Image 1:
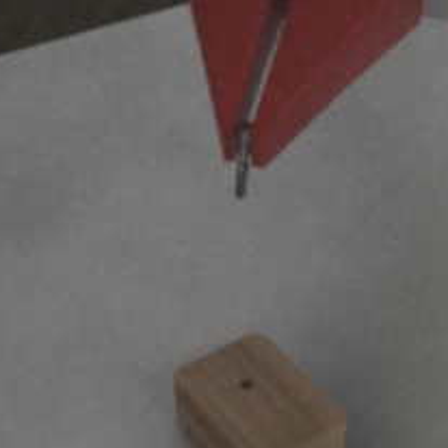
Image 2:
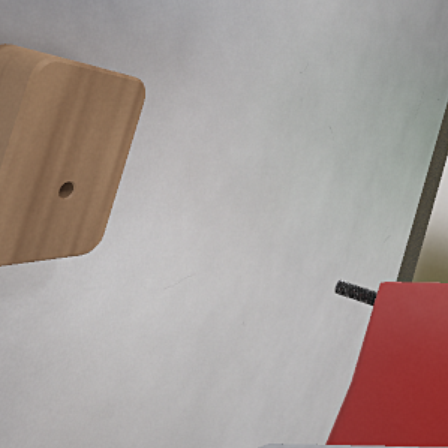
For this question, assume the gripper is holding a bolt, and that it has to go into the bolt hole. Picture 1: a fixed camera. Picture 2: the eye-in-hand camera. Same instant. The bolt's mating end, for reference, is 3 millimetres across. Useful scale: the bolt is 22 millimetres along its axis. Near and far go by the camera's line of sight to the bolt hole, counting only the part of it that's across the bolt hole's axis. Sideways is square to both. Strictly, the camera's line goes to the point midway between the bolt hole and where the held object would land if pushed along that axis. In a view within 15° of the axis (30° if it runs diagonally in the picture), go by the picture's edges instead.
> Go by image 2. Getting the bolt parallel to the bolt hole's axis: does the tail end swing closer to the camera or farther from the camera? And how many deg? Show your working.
If it were straight, the bolt would be seen about 72° from end-on
It's seen about 68° from end-on
Its tail end leans 72 - 68 = 4° closer to the camera, so its tip points farther from the camera
Answer: farther, 4 degrees

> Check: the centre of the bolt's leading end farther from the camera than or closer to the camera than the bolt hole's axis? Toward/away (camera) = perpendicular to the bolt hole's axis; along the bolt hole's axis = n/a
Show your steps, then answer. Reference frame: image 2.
Image 2: tip at (338, 286), bolt hole at (67, 190)
Image 1: tip at (240, 195), bolt hole at (245, 383)
Let g be the gap along the axis, d the offset away from image 2's camera, and s the offset downward in image 2
s ≈ -0.2 mm
In image 2 it looks 53.7 mm out along the axis: 0.72 g + 0.69 d = 53.7
In image 1 it looks -1.4 mm across the axis (right is positive): -0.94 d - 0.34 s = -1.4
Solving: g = 73.1 mm, d = 1.6 mm
Answer: farther

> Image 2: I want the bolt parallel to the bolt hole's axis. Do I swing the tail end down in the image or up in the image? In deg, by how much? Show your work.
Tip at (338, 286)
10 mm back along its center line: (381, 301)
If it were straight, that would be at (381, 302)
The difference has a component of 0.7 px up in the image
At about 5.19 px/mm, that's 0.7 / 5.19 = 0.1 mm
Its tail end leans asin(0.1 / 10) = 1° that way, so its tip points down in the image
Answer: down, 1 degree
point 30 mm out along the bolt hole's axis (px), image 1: (245, 312)
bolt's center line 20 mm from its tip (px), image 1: (245, 130)
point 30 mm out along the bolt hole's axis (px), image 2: (168, 226)
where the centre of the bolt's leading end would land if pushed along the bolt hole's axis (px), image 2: (72, 191)
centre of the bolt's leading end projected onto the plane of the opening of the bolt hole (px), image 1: (240, 385)
